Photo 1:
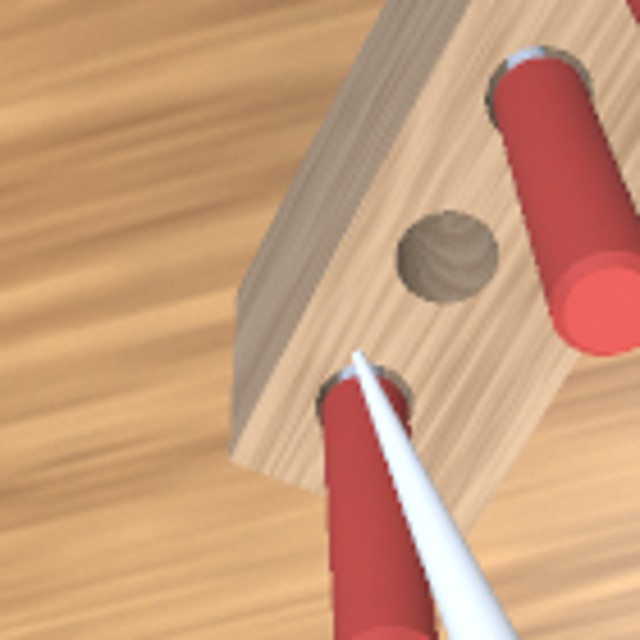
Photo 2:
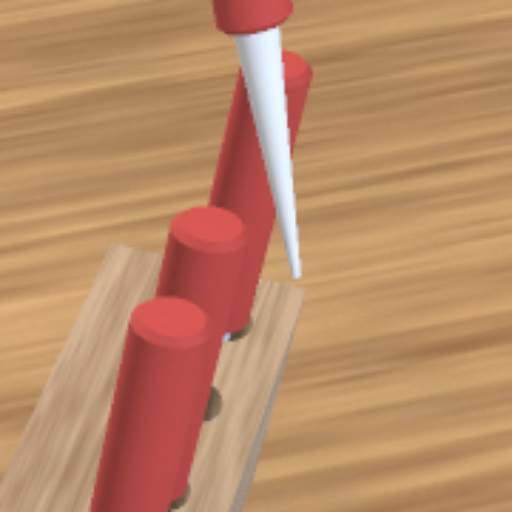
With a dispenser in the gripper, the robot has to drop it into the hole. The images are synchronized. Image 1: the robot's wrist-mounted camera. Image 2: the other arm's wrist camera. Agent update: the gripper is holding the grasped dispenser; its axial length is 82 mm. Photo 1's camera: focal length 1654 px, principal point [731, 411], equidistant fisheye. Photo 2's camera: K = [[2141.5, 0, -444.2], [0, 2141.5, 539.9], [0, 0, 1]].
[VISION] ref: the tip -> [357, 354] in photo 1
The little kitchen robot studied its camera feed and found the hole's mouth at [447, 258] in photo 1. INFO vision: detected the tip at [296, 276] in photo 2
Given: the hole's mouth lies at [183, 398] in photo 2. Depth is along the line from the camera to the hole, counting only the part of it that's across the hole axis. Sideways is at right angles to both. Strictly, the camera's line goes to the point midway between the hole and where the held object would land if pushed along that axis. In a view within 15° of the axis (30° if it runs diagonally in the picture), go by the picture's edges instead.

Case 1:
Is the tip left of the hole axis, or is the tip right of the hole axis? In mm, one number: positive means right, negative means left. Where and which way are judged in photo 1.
-10.3
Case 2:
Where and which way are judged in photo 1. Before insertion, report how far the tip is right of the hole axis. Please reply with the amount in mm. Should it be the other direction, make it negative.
-10.3
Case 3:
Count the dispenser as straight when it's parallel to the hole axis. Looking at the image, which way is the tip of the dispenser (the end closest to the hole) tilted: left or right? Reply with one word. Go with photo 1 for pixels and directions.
left
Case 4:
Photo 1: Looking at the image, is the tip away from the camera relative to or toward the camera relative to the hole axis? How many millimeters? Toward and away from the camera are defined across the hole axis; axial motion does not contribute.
Toward, 3.9 mm
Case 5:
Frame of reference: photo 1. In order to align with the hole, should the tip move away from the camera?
Yes
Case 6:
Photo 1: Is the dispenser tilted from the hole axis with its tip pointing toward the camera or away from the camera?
Toward
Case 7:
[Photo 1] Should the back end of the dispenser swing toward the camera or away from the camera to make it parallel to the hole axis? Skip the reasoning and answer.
Toward
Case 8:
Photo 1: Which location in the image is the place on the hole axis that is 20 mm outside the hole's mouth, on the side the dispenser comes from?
[464, 352]
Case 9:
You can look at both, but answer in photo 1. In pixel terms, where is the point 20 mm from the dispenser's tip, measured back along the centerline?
[428, 517]
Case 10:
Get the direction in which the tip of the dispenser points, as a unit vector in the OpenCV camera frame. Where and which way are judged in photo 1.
[-0.44, -0.74, 0.51]
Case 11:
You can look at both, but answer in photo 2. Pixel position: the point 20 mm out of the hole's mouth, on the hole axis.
[209, 291]
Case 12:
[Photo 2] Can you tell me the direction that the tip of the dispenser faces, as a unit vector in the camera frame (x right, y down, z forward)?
[0.29, 0.86, 0.42]
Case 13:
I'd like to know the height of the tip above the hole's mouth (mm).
24.3 mm
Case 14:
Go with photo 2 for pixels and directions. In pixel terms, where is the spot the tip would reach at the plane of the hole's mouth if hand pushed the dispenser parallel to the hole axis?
[260, 408]
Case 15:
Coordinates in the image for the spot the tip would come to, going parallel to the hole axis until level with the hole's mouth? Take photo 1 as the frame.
[349, 238]
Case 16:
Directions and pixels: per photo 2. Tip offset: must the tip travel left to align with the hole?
Yes
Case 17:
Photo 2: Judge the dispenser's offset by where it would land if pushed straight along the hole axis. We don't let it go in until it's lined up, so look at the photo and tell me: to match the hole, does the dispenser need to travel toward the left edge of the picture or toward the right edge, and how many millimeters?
Toward the left edge, 10.9 mm
